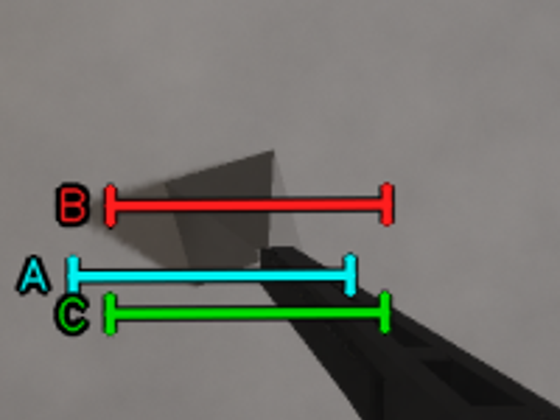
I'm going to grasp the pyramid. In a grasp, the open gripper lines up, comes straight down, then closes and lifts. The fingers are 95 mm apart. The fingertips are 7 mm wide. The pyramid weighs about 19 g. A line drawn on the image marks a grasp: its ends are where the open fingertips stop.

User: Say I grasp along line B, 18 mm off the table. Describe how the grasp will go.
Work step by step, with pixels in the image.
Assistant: Open fingertips: [110, 206] and [386, 204]
Way in: clear.
The fingers overlap it by 7 mm from their tips.
They meet a corner or a slope.
That's too steep for friction to hold.
Answer: It slips out of the fingers as they lift.
